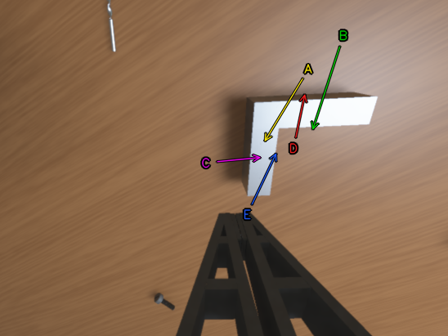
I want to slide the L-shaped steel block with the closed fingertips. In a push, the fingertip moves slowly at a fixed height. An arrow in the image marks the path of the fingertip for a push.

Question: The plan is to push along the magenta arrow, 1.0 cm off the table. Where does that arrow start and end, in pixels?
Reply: From [217, 161] to [259, 157]

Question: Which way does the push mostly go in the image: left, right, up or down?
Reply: right

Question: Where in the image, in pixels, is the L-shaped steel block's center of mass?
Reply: [284, 130]

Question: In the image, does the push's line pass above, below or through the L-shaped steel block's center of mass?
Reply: Below it

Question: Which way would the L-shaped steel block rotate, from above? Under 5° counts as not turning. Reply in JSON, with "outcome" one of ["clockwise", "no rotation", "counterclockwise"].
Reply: {"outcome": "counterclockwise"}
